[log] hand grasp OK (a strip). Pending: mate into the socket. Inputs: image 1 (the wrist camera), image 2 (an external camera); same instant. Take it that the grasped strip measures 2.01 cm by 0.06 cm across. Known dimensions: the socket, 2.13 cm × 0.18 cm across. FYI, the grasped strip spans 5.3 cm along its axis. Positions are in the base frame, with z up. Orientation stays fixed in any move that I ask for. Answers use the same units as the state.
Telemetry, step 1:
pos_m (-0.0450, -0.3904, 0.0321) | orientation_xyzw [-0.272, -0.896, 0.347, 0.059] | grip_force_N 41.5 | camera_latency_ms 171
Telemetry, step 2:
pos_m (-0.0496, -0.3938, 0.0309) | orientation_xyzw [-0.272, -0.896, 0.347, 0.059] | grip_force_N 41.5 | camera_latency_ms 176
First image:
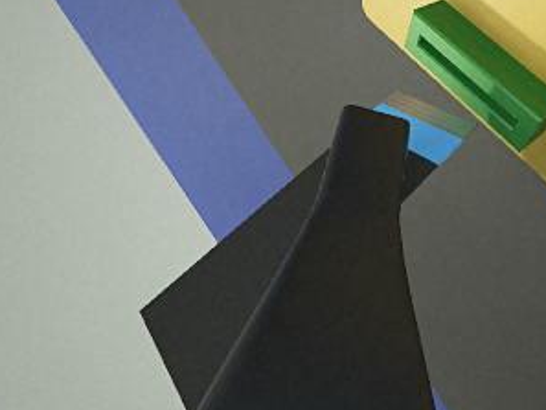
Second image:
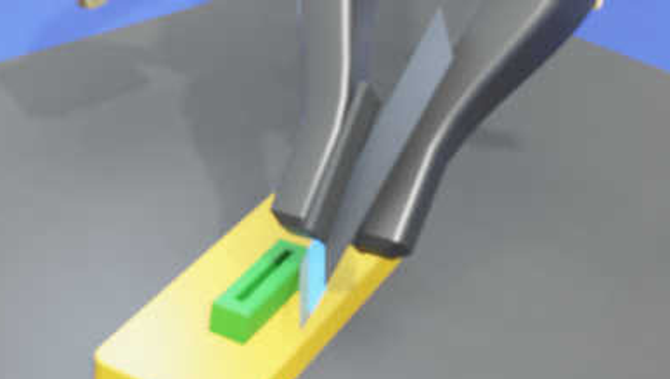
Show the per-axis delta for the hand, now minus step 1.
(-0.0046, -0.0034, -0.0012)
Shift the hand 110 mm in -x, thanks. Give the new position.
(-0.1596, -0.3938, 0.0309)
